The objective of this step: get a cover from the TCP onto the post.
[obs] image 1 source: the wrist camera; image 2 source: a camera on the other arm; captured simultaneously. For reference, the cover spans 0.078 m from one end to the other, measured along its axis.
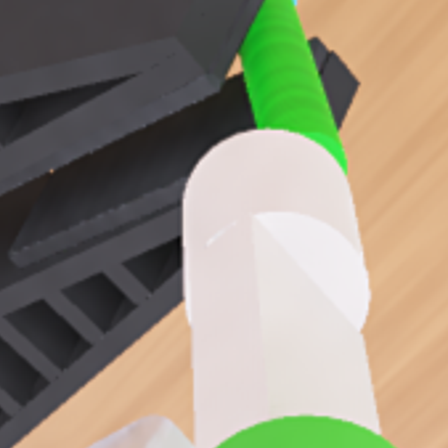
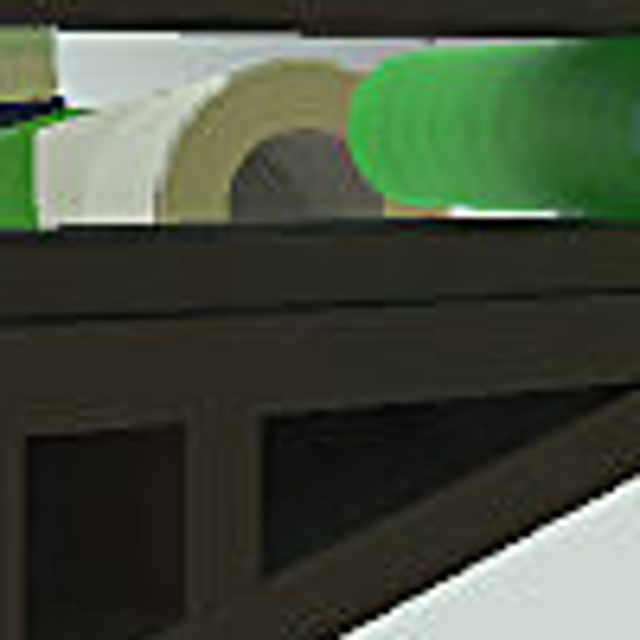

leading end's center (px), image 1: [267, 209]
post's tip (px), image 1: [308, 169]
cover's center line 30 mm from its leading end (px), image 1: [290, 419]
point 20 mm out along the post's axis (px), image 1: [346, 295]
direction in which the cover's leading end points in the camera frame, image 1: [-0.08, -0.59, 0.80]
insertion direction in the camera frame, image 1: [-0.14, -0.61, 0.78]
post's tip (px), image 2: [422, 128]
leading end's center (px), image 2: [305, 208]
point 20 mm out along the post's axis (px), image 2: [300, 128]
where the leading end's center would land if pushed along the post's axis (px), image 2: [356, 212]
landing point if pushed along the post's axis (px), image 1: [255, 161]
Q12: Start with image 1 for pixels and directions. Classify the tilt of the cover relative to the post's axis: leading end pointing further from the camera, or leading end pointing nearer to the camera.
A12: further
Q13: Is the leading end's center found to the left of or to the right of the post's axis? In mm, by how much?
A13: left, 4 mm
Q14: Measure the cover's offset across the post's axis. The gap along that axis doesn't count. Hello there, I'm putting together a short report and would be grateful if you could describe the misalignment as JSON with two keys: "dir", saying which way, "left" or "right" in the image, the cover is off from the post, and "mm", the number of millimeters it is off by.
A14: {"dir": "left", "mm": 4}
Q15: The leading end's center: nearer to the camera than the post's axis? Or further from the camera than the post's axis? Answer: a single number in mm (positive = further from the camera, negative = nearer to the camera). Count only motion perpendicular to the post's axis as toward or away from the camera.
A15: -2
